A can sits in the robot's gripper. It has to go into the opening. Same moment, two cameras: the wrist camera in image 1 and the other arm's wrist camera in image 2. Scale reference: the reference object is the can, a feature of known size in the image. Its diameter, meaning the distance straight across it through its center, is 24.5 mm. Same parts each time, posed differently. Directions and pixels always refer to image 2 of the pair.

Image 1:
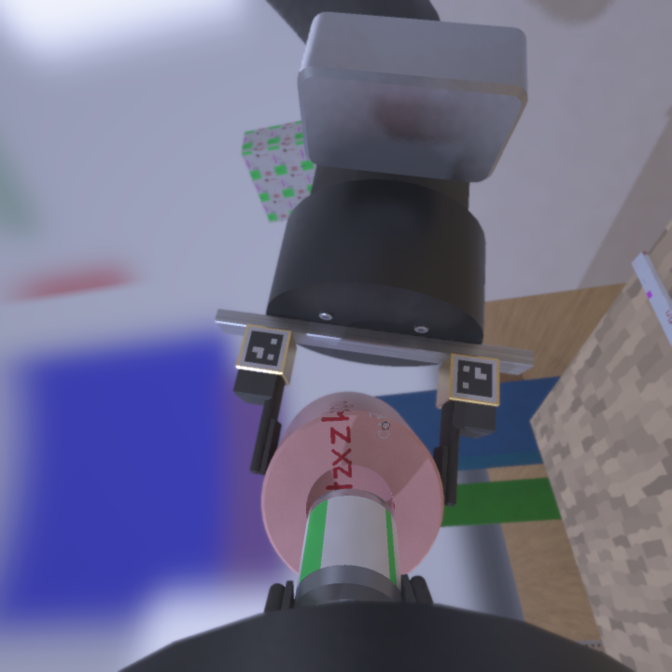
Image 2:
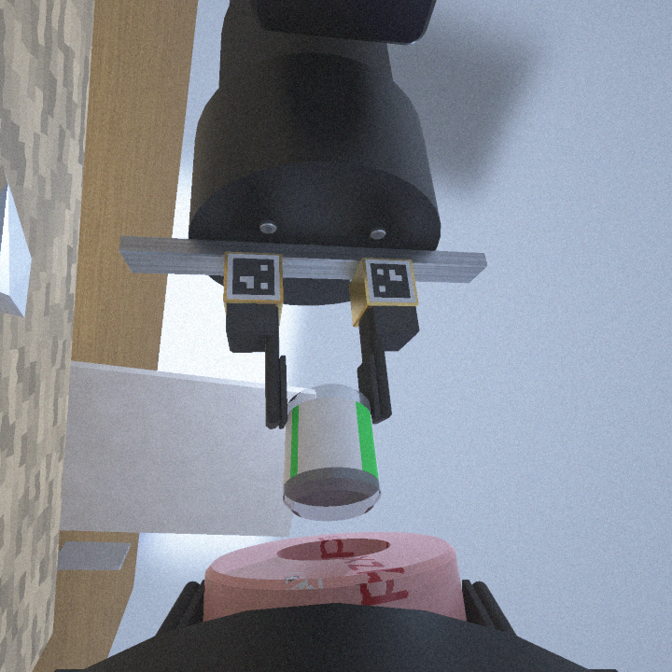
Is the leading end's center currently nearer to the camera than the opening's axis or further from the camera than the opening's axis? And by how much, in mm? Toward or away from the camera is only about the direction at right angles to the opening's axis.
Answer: Nearer, 2 mm
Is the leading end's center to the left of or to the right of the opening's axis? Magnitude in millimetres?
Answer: 0 mm
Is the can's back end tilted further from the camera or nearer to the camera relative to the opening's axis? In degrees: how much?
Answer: Further, 23.3 deg
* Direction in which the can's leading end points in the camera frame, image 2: [0.05, 0.73, -0.69]

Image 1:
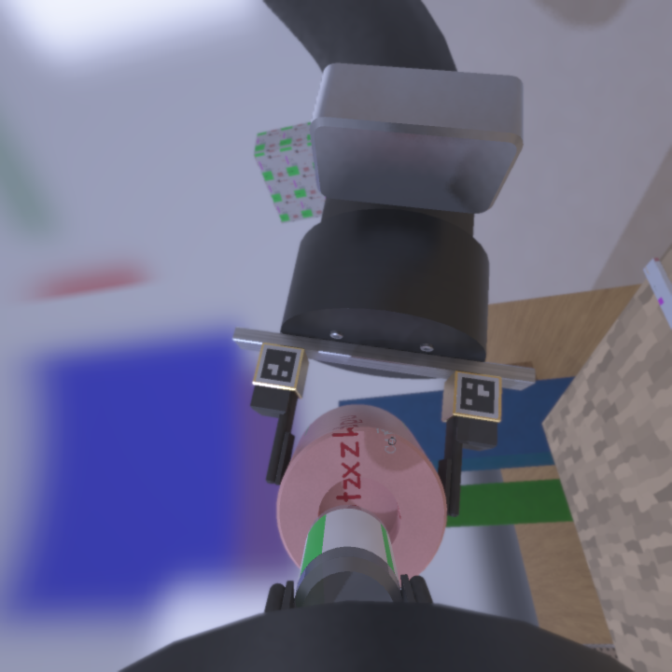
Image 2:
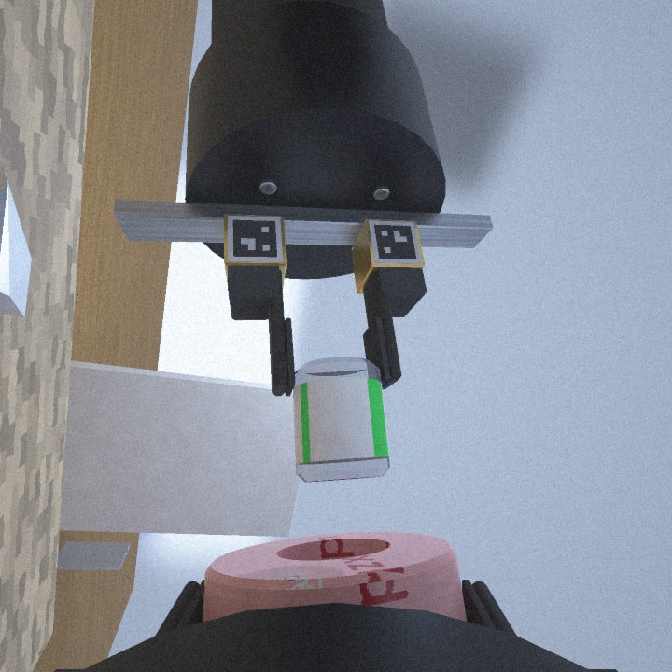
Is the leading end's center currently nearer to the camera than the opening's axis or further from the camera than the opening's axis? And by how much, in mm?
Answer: Further, 1 mm
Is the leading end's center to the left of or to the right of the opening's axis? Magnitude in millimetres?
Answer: Right, 4 mm
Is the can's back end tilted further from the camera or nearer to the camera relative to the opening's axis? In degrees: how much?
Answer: Nearer, 0.3 deg
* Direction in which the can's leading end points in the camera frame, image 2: [0.07, 0.94, -0.34]

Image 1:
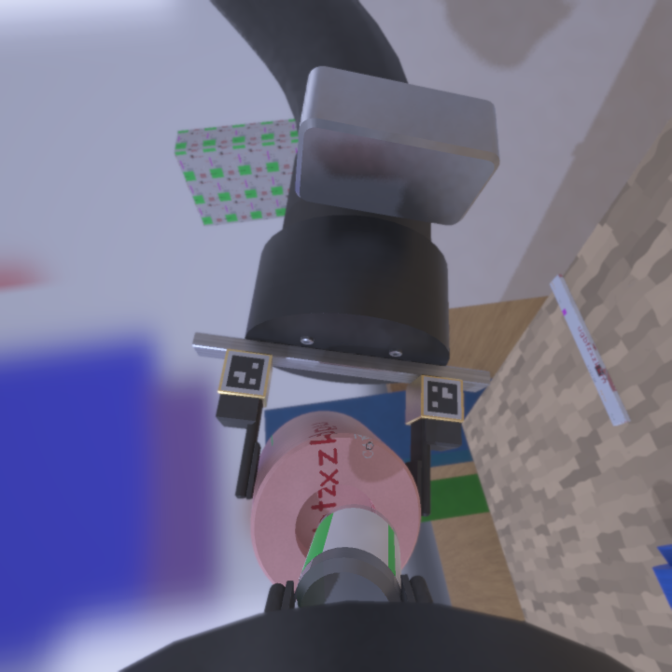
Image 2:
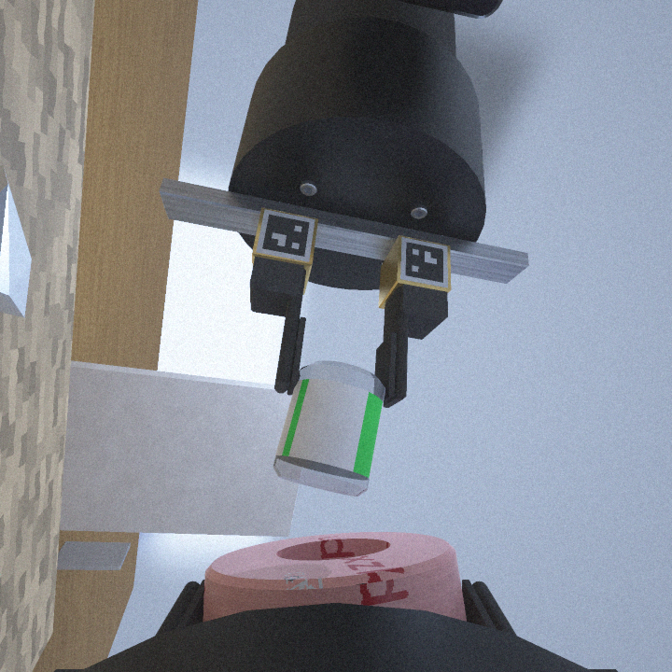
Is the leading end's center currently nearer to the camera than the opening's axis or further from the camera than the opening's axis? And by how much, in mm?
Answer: Nearer, 2 mm
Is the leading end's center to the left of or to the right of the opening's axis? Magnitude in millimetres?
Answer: Left, 3 mm
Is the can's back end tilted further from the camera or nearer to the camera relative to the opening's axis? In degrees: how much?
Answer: Further, 4.0 deg
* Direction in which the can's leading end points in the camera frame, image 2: [-0.22, 0.89, -0.40]
